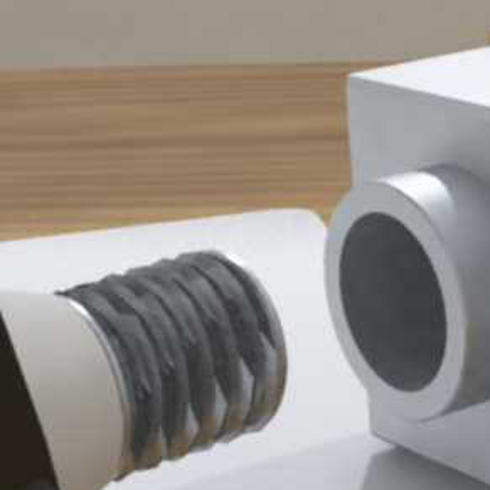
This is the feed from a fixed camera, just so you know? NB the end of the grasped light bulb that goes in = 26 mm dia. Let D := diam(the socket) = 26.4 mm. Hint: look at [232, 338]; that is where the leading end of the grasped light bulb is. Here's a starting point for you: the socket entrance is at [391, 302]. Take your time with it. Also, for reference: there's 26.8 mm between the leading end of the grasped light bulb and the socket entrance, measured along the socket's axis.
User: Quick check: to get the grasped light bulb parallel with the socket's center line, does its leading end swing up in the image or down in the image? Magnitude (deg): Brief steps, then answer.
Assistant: Leading end at [232, 338]
20 mm back along its center line: [104, 380]
If it were straight, that would be at [96, 376]
The difference has a component of 5.6 px down in the image
At about 7.86 px/mm, that's 5.6 / 7.86 = 0.7 mm
Its tail end leans asin(0.7 / 20) = 2° that way, so its leading end points up in the image
=> down, 2°
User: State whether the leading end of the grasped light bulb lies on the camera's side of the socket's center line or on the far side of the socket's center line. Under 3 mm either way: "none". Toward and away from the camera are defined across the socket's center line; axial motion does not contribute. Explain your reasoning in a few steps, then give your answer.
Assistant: Leading end at [232, 338], socket at [391, 302]
Gap along the axis ≈ 26.8 mm
Pushed straight in, it lands at [396, 292]
Its miss has a component of 7.8 px towards the camera
Scale that way ≈ 3.81 px/mm
Offset = 7.8 / 3.81 = 2.0 mm
=> none
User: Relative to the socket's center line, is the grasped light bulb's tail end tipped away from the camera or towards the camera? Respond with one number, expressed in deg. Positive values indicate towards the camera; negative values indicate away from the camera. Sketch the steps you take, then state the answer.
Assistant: If it were straight, the grasped light bulb would be seen about 62° from end-on
It's seen about 57° from end-on
Its tail end leans 62 - 57 = 5° towards the camera, so its leading end points away from the camera
=> 5
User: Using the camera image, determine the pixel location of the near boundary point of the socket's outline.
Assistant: [441, 288]
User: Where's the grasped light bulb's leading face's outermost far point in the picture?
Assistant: [186, 352]
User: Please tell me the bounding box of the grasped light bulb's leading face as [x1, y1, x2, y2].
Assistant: [180, 253, 287, 423]
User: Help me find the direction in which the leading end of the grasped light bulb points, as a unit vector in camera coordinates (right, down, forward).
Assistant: [0.68, -0.19, 0.71]
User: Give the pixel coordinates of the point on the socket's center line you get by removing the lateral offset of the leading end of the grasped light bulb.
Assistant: [227, 348]
